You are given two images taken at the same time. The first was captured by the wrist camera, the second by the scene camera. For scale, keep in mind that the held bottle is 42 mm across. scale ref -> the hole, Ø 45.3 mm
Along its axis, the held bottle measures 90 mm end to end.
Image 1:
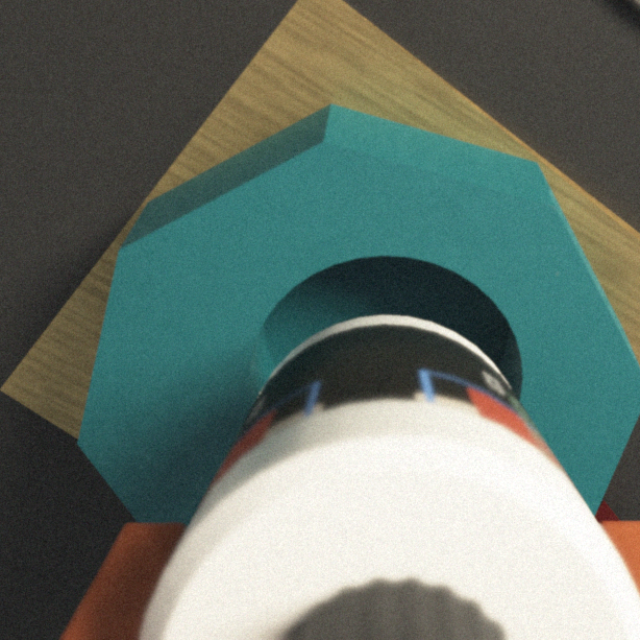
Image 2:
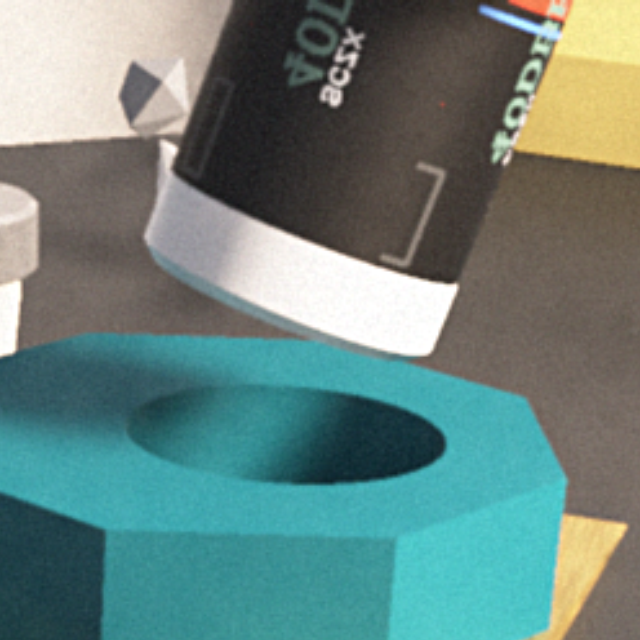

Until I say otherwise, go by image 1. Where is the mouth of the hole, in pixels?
[386, 381]
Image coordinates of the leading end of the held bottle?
[386, 451]
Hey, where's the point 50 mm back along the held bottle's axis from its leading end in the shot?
[391, 574]
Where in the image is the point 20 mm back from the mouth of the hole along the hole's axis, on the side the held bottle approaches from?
[385, 448]
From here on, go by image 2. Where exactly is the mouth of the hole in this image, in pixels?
[285, 432]
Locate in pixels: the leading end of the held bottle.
[282, 305]
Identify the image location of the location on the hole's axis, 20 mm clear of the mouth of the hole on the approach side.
[295, 291]
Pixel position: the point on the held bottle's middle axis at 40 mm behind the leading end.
[394, 22]
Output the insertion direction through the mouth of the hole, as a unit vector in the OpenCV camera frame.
[-0.05, 0.89, 0.45]
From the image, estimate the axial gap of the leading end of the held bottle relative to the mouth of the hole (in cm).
1.81 cm
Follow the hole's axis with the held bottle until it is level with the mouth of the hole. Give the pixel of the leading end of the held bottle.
[274, 433]
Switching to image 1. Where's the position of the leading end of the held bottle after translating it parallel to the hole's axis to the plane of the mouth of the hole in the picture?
[386, 390]
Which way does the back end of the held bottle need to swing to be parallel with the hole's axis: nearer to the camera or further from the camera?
Further
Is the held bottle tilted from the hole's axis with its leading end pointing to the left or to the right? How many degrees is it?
Left, 0.7 degrees
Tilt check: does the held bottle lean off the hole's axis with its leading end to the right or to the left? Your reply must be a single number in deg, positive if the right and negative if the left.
-0.7
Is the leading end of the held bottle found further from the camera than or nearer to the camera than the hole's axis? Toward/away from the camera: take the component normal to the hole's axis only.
Further
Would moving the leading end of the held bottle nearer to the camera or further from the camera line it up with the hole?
Nearer
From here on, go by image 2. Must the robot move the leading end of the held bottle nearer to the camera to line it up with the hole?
No
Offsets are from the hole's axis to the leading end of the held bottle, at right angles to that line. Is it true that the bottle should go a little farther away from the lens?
Yes
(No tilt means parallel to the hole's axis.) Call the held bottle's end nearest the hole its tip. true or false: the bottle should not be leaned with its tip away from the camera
false
